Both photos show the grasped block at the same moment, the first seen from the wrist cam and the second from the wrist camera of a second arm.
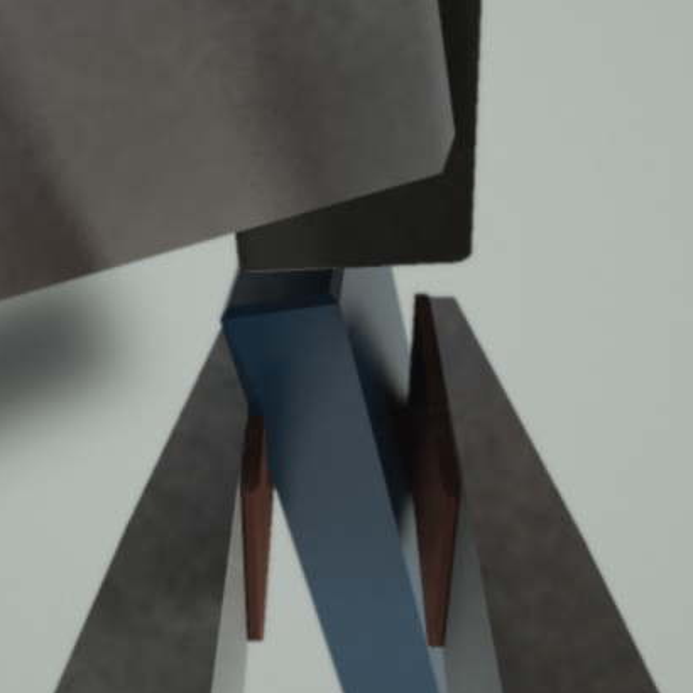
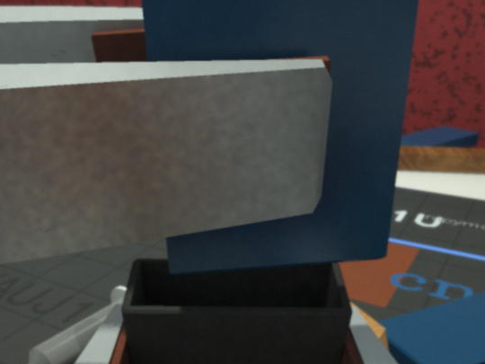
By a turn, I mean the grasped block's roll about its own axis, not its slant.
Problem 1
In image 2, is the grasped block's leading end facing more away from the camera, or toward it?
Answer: away

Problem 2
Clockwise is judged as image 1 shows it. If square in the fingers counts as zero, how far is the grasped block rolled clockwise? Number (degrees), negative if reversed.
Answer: 5

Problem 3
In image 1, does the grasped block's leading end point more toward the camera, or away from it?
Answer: toward
